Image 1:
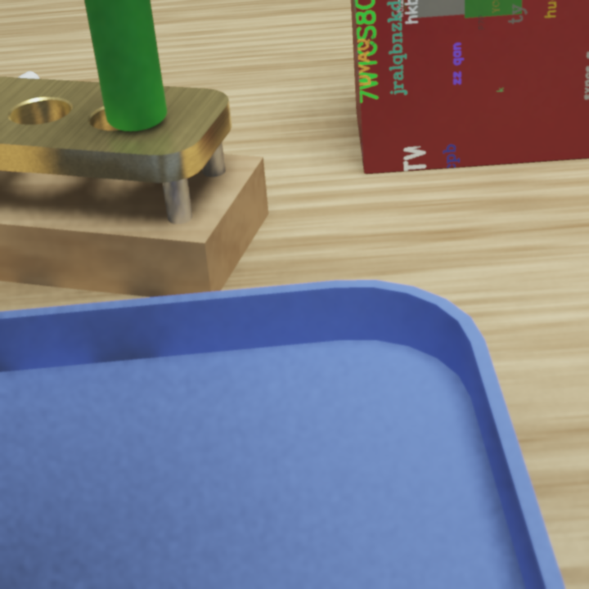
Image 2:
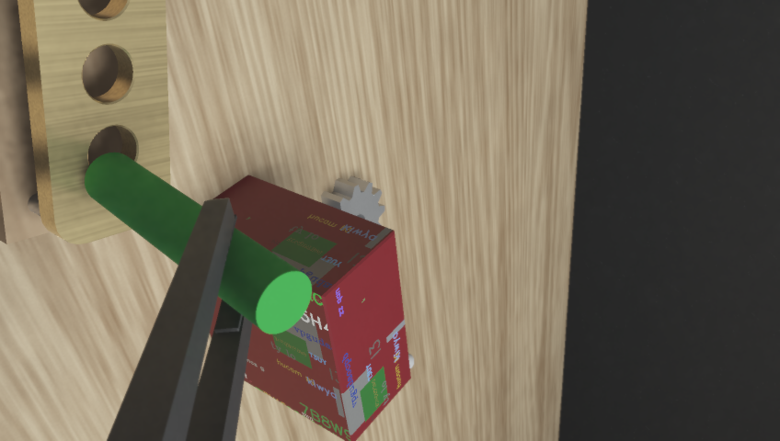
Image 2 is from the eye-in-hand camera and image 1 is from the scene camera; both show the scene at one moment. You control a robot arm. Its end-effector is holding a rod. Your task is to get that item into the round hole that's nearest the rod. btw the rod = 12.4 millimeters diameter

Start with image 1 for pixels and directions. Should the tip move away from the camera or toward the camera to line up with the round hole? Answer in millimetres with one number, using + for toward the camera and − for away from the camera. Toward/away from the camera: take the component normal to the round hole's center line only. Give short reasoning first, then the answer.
Image 1: tip at [136, 113], round hole at [120, 115]
Image 2: tip at [110, 177], round hole at [114, 153]
Let g be the gap along the axis, d the offset away from image 1's camera, and s the offset to the right in image 1
s ≈ 3.3 mm
In image 1 it looks 0.0 mm out along the axis: 0.91 g + 0.41 d = 0.0
In image 2 it looks 5.5 mm across the axis (down is positive): -0.84 d + 0.54 s = 5.5
Solving: g = 2.0 mm, d = -4.4 mm
=> -4.4
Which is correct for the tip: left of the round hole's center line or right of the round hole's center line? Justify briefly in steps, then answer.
Tip at [136, 113], round hole at [120, 115]
Gap along the axis ≈ 2.0 mm
Pushed straight in, it lands at [137, 122]
Its miss has a component of 16.0 px right
Scale that way ≈ 4.92 px/mm
Offset = 16.0 / 4.92 = 3.3 mm
=> right
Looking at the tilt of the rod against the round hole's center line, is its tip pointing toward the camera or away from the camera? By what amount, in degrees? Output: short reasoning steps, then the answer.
If it were straight, the rod would be seen about 66° from end-on
It's seen about 58° from end-on
Its tail end leans 66 - 58 = 8° toward the camera, so its tip points away from the camera
=> 8° away
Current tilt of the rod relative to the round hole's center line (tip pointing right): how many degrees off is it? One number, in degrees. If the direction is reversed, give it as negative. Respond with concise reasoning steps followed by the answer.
Tip at [136, 113]
20 mm back along its center line: [121, 26]
If it were straight, that would be at [122, 19]
The difference has a component of 1.6 px left
At about 5.2 px/mm, that's 1.6 / 5.2 = 0.3 mm
Its tail end leans asin(0.3 / 20) = 1° that way, so its tip points right
=> 1
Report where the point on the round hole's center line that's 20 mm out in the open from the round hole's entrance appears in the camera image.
[106, 23]
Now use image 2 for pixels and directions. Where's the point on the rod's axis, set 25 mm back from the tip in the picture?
[167, 218]
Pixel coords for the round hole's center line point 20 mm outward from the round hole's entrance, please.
[169, 176]
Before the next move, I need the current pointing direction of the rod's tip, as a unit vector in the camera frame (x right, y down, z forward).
[-0.70, -0.38, 0.60]
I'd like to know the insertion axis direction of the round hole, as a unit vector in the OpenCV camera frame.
[-0.80, -0.30, 0.52]
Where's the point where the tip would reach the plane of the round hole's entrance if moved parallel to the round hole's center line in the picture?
[105, 175]
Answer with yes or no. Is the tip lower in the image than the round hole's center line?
yes
